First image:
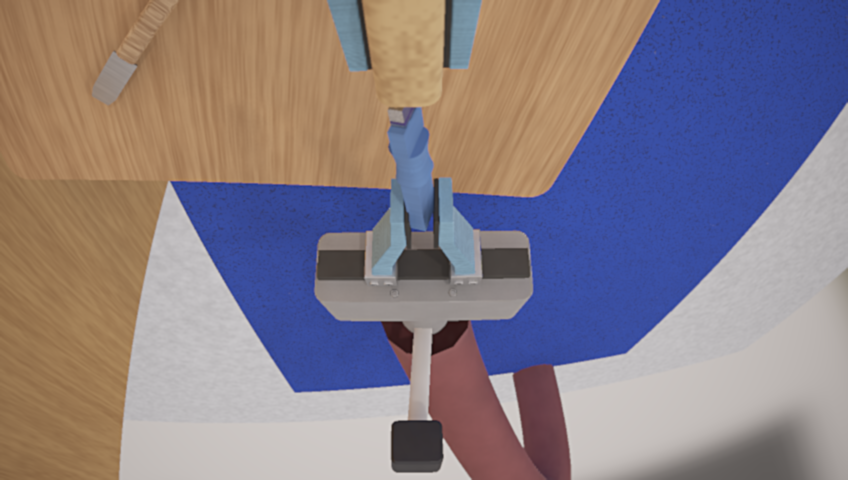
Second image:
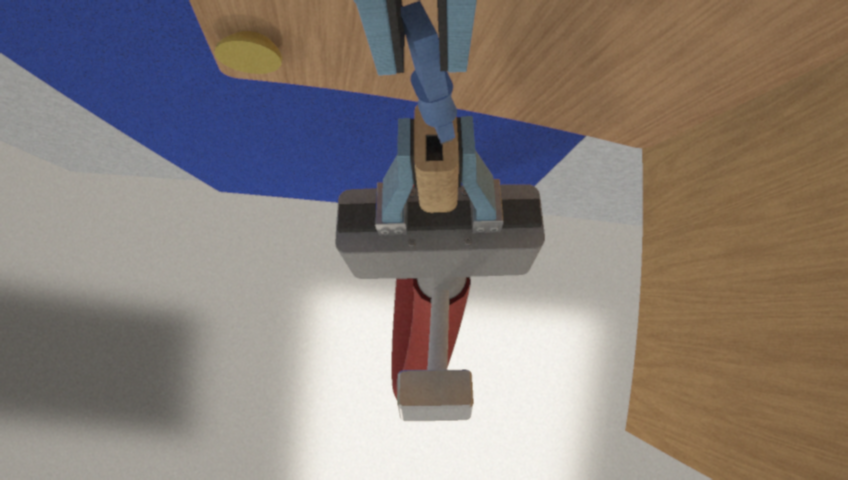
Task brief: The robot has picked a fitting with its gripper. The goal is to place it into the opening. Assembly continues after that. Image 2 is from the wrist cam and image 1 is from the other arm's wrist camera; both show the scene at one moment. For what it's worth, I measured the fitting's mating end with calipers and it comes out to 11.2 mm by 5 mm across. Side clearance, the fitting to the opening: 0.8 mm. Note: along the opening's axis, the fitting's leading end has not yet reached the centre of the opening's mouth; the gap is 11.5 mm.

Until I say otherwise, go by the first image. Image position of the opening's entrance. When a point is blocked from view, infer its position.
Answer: [411, 75]

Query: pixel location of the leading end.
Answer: [400, 98]

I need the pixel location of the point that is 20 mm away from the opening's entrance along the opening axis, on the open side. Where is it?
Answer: [413, 114]

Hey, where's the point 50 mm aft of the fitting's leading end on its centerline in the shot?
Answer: [418, 188]

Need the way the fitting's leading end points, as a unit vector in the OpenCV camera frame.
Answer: [-0.11, -0.49, -0.86]

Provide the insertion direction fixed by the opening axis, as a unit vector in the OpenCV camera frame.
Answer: [-0.02, -0.37, -0.93]

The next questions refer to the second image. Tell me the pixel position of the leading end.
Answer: [442, 132]

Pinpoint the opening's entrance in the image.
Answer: [434, 147]

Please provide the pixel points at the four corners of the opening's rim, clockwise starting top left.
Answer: [426, 135], [441, 135], [442, 159], [426, 160]

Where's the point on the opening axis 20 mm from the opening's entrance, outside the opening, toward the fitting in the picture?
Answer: [432, 120]

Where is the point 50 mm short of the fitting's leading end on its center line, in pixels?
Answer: [427, 62]

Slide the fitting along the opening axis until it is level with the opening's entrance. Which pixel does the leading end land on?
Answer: [443, 147]

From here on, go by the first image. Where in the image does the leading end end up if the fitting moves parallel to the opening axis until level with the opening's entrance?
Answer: [398, 75]

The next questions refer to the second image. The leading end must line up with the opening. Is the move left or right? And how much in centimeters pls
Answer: Left, 0.39 cm

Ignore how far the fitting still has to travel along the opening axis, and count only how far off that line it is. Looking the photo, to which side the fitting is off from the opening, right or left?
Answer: Right

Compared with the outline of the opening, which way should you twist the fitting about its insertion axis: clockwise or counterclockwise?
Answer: Twist it clockwise.

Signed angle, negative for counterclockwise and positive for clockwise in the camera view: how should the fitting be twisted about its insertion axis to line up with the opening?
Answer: 19°

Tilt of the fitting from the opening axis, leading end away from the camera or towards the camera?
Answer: Away

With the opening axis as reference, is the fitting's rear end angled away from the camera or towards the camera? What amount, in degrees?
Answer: Towards, 8°

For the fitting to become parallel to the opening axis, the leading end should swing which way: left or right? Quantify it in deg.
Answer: Left, 5°

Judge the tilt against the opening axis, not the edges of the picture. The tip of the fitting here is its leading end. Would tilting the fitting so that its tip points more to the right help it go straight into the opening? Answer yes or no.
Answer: no

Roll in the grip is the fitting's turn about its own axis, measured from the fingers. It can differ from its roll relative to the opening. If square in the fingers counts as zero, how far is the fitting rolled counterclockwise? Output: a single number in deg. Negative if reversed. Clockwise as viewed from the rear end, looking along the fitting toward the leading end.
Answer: 19

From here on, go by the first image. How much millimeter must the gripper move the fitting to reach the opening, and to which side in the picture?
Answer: 3.9 mm to the right

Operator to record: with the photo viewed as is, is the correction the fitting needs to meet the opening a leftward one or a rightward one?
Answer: Rightward

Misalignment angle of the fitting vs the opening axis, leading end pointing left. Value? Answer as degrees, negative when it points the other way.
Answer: 5

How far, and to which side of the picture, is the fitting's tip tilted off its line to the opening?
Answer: 5° to the left
